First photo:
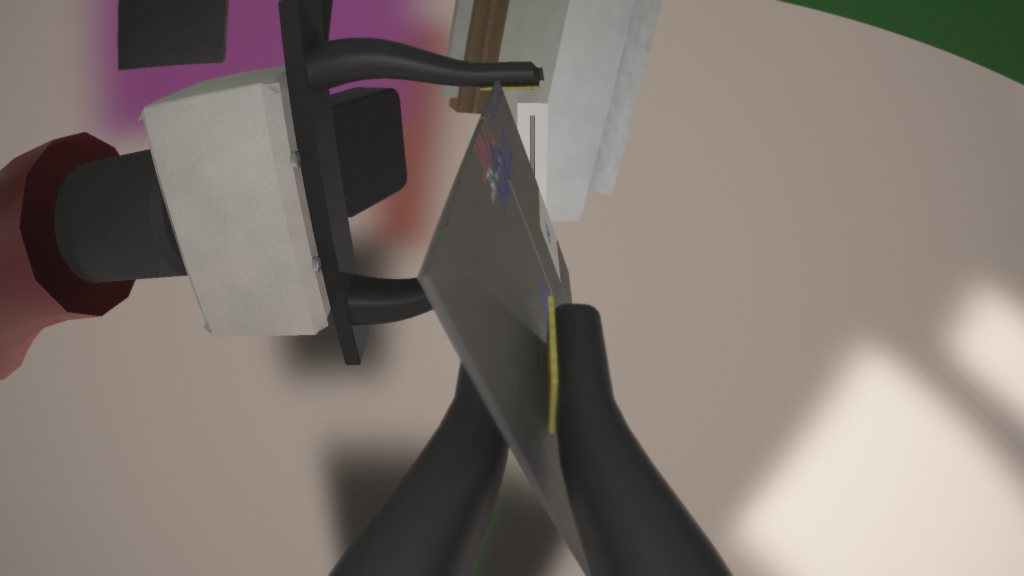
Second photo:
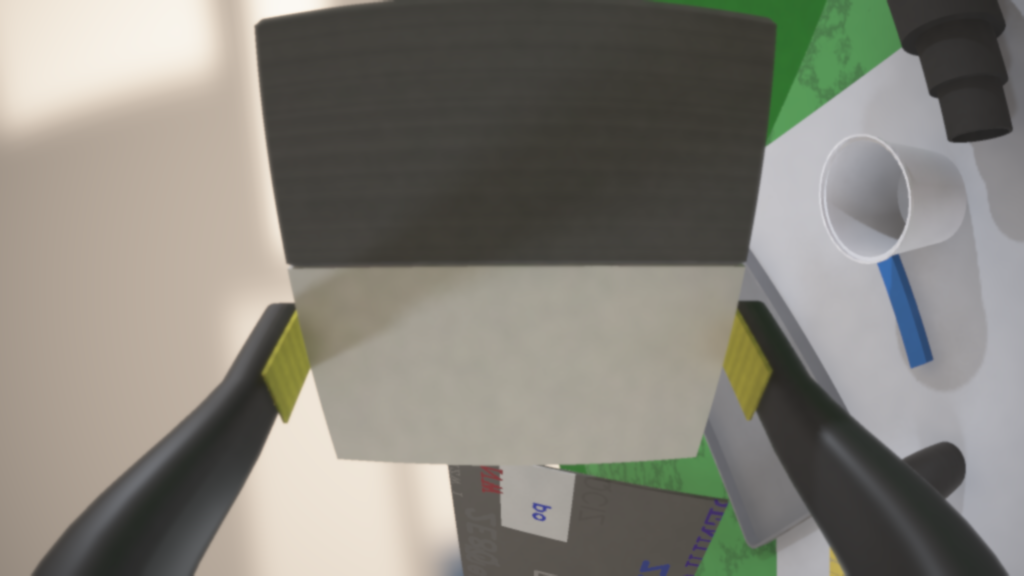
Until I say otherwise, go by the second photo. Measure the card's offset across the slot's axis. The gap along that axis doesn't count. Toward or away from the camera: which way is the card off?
Away from the camera

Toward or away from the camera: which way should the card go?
Toward the camera

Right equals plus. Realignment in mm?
-11.7 mm

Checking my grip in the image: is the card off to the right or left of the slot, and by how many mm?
Right, 11.7 mm
